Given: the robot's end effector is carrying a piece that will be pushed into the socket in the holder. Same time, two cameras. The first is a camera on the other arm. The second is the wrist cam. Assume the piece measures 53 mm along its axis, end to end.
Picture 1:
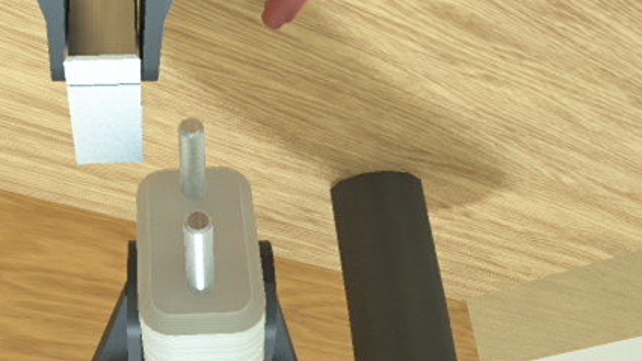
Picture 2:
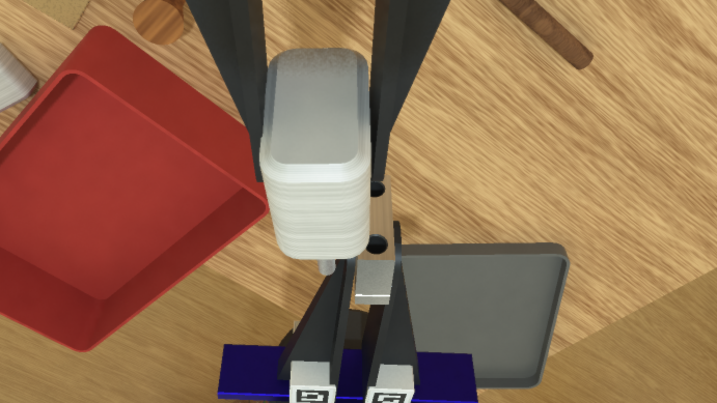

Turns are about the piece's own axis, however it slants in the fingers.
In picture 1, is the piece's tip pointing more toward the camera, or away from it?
toward

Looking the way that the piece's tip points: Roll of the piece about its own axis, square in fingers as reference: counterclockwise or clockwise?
clockwise

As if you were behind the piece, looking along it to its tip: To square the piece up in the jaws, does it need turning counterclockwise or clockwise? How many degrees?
counterclockwise, 1.6°
